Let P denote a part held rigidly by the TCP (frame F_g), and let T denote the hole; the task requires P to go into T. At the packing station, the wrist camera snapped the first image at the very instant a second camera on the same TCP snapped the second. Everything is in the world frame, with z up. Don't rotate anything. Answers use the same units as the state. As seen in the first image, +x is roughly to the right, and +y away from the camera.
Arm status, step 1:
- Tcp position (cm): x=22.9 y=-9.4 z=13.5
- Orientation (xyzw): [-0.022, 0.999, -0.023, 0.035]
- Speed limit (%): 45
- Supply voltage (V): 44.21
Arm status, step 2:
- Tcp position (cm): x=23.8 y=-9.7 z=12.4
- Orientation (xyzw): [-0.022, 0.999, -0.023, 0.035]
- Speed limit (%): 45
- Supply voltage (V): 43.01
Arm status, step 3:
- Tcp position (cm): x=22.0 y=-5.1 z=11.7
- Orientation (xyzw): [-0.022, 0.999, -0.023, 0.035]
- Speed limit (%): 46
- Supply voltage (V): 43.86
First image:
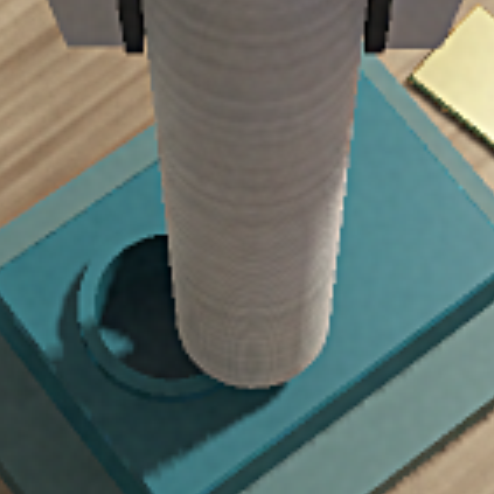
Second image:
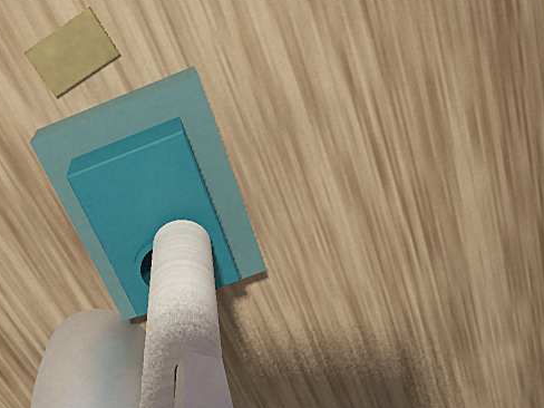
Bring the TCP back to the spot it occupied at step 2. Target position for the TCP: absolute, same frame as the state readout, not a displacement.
x=23.8 y=-9.7 z=12.4

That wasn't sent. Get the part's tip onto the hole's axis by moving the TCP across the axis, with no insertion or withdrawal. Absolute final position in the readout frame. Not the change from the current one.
x=20.9 y=-5.0 z=11.7
